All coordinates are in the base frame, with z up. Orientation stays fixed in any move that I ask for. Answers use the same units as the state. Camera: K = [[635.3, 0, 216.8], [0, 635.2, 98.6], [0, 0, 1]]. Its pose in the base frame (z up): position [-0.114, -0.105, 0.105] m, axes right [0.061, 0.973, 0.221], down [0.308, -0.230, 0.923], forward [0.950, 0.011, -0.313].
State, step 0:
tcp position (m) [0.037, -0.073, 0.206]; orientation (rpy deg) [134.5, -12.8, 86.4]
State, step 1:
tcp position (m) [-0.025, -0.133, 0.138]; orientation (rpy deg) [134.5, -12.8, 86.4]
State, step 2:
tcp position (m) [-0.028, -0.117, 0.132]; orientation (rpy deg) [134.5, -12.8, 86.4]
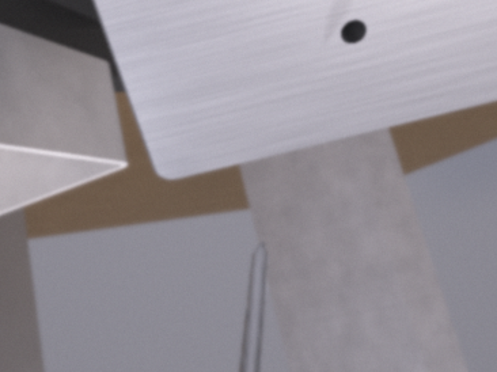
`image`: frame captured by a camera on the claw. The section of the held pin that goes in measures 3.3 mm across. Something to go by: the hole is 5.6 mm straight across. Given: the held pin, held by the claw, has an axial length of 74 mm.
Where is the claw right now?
[-0.028, -0.117, 0.132]
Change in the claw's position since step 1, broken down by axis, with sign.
[-0.003, 0.016, -0.006]
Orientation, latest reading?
[134.5, -12.8, 86.4]
